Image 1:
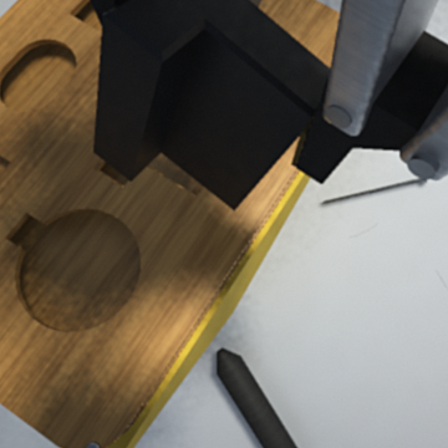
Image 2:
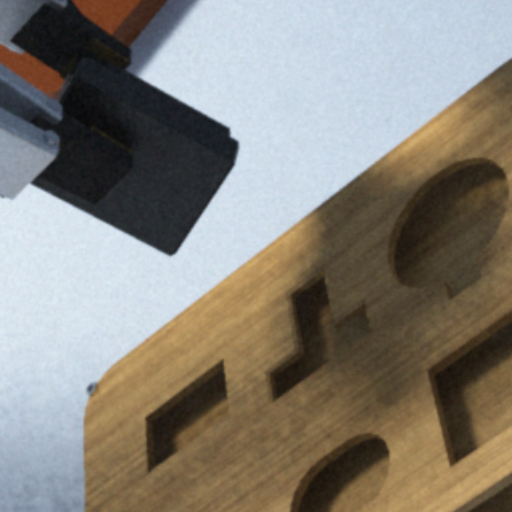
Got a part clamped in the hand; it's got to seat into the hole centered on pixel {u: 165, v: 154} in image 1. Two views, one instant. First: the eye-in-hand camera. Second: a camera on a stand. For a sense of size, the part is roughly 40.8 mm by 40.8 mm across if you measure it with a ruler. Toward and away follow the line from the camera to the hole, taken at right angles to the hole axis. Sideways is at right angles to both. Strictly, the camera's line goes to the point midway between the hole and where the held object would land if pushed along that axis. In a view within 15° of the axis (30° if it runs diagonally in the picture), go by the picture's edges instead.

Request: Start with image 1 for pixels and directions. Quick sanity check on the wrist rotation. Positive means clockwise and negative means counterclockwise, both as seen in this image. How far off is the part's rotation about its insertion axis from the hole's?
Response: 2°
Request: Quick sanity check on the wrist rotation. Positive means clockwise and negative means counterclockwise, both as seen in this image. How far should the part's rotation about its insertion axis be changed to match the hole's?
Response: -2°
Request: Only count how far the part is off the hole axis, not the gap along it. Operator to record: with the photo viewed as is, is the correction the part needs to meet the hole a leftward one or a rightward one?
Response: Leftward
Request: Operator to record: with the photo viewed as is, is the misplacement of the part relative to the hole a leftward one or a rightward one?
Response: Rightward
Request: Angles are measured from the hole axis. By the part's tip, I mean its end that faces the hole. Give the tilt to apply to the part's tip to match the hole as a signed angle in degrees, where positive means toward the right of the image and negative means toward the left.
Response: +22°
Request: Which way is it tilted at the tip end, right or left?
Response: left
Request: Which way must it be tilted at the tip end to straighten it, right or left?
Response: right
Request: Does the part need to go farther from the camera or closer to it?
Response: Farther from the camera, by 26.3 mm.
